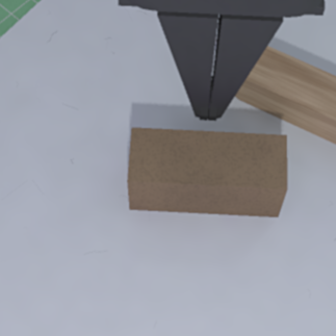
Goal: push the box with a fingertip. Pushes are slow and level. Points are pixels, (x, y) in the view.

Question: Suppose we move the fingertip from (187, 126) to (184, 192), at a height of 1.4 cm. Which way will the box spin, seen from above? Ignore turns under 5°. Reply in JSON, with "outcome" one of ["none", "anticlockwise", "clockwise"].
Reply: {"outcome": "anticlockwise"}
